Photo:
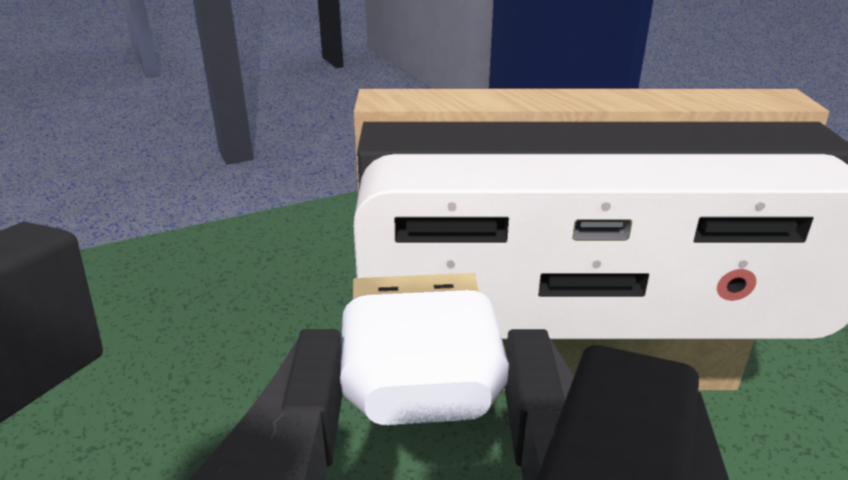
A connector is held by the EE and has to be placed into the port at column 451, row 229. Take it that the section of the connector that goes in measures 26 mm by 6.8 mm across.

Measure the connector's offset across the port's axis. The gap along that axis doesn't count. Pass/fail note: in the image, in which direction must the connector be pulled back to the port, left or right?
Right

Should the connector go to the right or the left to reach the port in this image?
The right

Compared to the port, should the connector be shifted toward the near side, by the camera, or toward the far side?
Toward the near side, 5.3 mm.

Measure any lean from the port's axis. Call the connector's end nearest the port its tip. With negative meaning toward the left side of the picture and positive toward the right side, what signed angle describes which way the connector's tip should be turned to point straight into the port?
+4.7°

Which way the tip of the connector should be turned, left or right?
It should be turned to the right.

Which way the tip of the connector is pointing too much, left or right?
It points too much to the left.
